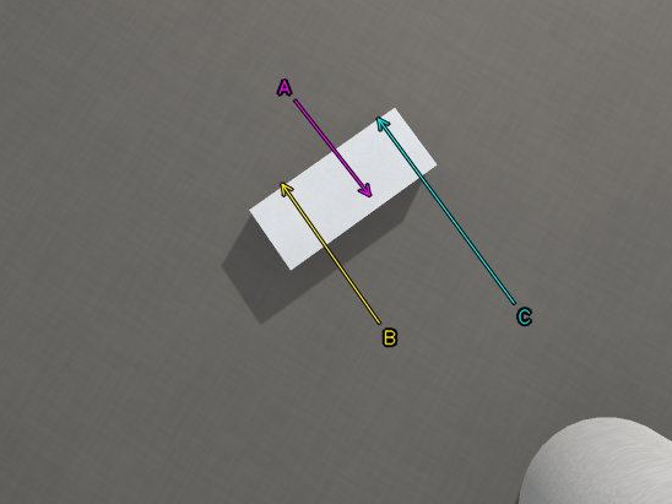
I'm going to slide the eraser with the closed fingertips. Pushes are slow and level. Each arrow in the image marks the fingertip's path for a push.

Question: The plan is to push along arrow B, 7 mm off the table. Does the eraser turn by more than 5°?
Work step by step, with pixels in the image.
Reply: The push goes from (379, 323) to (282, 184).
In the image, it goes mostly up.
The center of mass is at (342, 188).
The push's line passes left of the center of mass.
Pushing up, left of the center of mass, turns it clockwise.
Answer: Yes
